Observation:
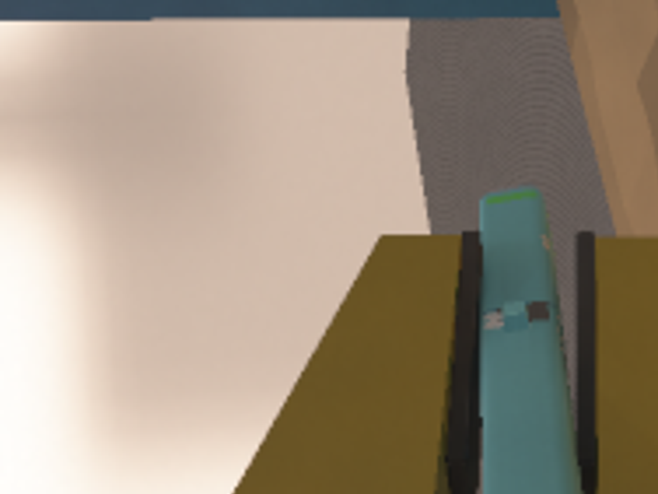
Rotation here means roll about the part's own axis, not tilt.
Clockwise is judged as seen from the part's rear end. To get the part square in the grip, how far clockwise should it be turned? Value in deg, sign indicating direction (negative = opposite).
9
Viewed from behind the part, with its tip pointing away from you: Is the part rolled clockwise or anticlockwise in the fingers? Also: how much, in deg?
anticlockwise, 9°
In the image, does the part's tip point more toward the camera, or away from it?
away
